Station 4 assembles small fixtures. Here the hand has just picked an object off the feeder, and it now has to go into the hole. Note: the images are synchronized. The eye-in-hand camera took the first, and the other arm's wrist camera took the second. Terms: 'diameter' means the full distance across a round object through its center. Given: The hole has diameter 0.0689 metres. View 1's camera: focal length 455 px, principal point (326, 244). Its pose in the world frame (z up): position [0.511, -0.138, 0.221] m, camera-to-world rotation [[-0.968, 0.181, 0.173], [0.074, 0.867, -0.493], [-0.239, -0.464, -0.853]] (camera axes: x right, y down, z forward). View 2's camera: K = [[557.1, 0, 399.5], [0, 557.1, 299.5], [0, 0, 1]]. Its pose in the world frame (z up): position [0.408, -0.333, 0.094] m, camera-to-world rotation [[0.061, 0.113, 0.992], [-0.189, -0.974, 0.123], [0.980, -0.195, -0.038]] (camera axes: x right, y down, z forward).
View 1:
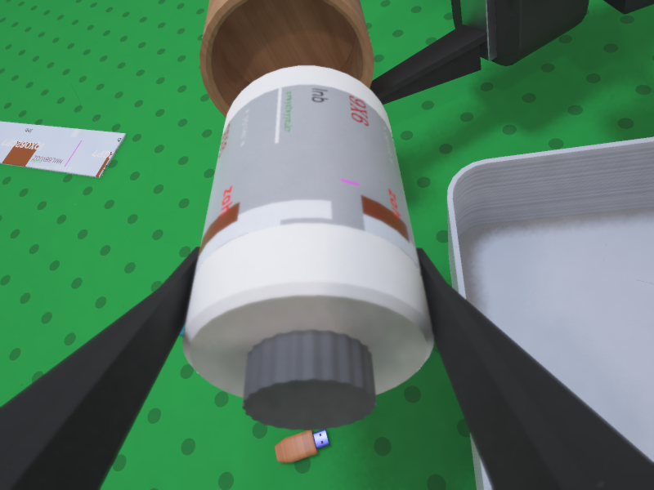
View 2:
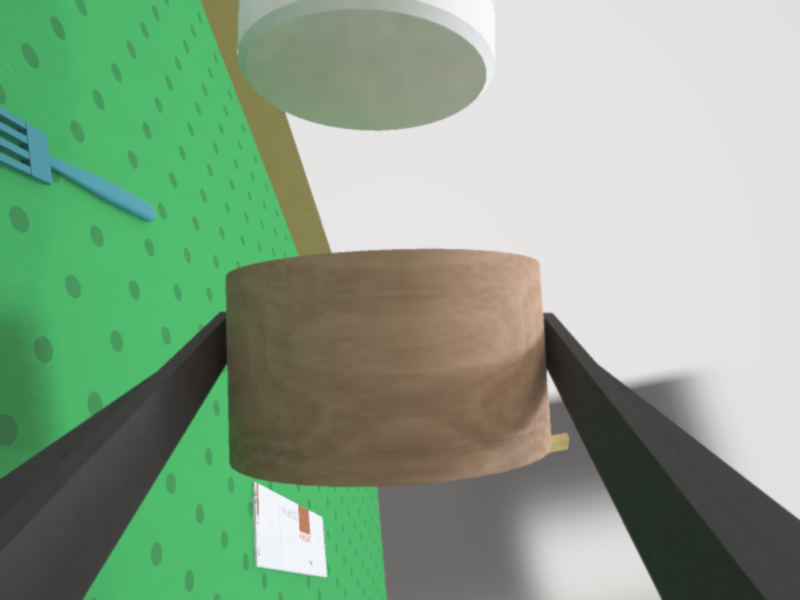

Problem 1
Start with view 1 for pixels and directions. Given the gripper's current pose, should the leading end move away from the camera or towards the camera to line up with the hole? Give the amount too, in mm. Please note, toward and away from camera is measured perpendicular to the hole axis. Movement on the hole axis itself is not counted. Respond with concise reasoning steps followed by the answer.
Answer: View 1: leading end at (308, 140), hole at (288, 73)
View 2: leading end at (367, 82), hole at (384, 275)
Let g be the gap along the axis, d the offset away from view 1's camera, and s the offset to the right in view 1
s ≈ 6.6 mm
In view 1 it looks 24.6 mm out along the axis: 0.51 g + 0.86 d - 0.03 s = 24.6
In view 2 it looks 49.0 mm out along the axis: 0.99 g - 0.04 d + 0.12 s = 49.0
Solving: g = 48.7 mm, d = 0.0 mm
So: 0.0 mm
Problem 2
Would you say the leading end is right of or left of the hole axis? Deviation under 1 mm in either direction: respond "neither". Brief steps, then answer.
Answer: Leading end at (308, 140), hole at (288, 73)
Gap along the axis ≈ 48.6 mm
Pushed straight in, it lands at (303, 72)
Its miss has a component of 14.6 px right
Scale that way ≈ 2.2 px/mm
Offset = 14.6 / 2.2 = 6.6 mm
So: Right
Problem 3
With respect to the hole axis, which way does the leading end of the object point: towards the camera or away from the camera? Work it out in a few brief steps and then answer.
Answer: If it were straight, the object would be seen about 39° from end-on
It's seen about 36° from end-on
Its back end leans 39 - 36 = 3° towards the camera, so its leading end points away from the camera
So: Away
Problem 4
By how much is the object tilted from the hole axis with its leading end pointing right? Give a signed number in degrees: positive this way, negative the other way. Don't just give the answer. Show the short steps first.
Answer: Leading end at (308, 140)
50 mm back along its center line: (308, 237)
If it were straight, that would be at (315, 240)
The difference has a component of 6.5 px left
At about 3.14 px/mm, that's 6.5 / 3.14 = 2.1 mm
Its back end leans asin(2.1 / 50) = 2° that way, so its leading end points right
So: 2
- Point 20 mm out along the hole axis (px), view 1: (289, 99)
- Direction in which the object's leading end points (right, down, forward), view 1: [-0.03, -0.76, 0.65]
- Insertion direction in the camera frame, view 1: [-0.07, -0.78, 0.62]
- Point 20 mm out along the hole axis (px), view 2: (380, 199)
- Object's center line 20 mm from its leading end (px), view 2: (368, 8)
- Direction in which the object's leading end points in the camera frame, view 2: [-0.01, 0.99, -0.11]
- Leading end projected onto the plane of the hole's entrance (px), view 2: (375, 272)
